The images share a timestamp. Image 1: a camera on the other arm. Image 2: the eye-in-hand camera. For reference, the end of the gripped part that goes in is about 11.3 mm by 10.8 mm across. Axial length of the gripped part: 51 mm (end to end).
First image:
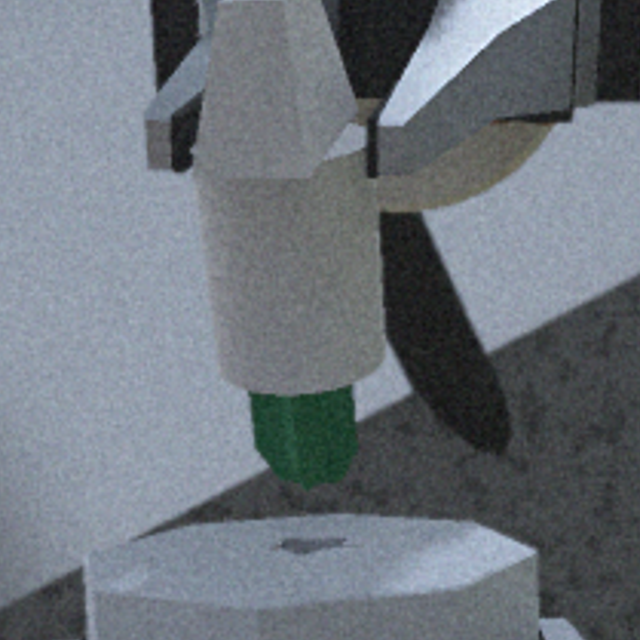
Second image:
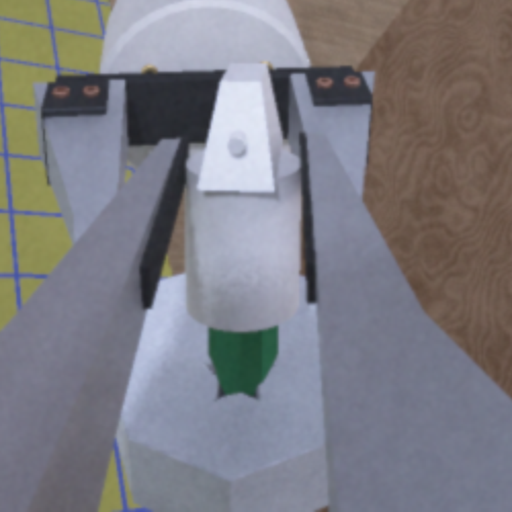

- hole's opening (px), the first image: x=310, y=543
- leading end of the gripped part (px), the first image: x=312, y=476
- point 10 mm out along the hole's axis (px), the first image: x=306, y=448
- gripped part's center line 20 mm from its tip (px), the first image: x=297, y=305
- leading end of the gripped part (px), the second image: x=241, y=385
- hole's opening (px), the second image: x=238, y=373
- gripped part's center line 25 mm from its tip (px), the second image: x=243, y=236
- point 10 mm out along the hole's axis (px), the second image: x=238, y=332
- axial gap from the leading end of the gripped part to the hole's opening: 6.1 mm
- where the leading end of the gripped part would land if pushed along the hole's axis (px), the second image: x=241, y=411
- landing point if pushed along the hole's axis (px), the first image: x=314, y=531
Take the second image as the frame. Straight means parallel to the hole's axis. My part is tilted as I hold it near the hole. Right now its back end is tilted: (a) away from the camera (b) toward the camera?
a
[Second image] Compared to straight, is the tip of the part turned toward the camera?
Yes
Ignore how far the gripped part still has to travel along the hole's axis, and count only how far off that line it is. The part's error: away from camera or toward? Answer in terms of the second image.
Toward the camera.
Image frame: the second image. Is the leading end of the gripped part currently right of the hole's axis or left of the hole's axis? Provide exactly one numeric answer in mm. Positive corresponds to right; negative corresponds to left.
0.5
